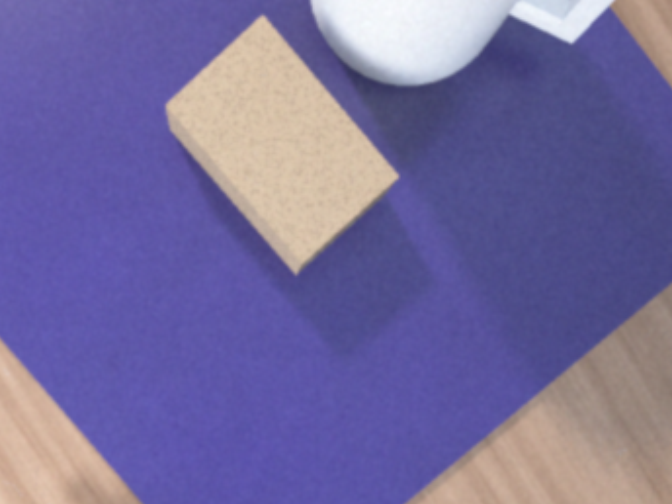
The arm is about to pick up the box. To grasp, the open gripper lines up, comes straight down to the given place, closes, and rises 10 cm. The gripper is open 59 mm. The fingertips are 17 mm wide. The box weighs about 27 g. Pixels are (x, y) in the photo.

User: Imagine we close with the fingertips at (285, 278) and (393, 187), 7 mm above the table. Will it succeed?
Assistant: Yes
